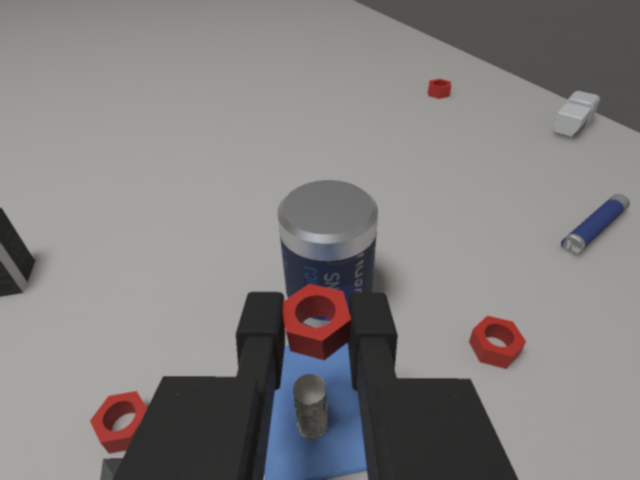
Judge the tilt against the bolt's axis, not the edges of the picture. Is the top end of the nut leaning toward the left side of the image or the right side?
Left side
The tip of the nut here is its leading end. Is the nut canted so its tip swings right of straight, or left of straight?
Right
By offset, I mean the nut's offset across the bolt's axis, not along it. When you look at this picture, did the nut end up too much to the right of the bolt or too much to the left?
right
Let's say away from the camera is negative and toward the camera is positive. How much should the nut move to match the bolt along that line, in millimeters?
+2.3 mm
